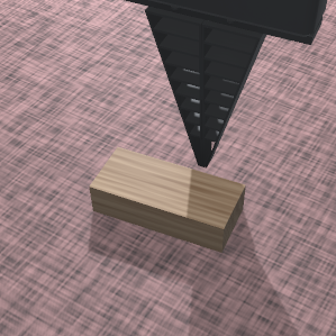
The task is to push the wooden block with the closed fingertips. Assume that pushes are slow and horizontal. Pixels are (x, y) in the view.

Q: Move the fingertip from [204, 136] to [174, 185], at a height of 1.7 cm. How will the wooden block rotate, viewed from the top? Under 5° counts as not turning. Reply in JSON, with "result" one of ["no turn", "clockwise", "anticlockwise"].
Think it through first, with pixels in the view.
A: In the view, it goes mostly down.
The center of mass is at [168, 198]. Projected to the push's height, it's at [168, 193].
The push's line passes through the center of mass.
Pushing down, through the center of mass, slides it with almost no turn.
Answer: {"result": "no turn"}
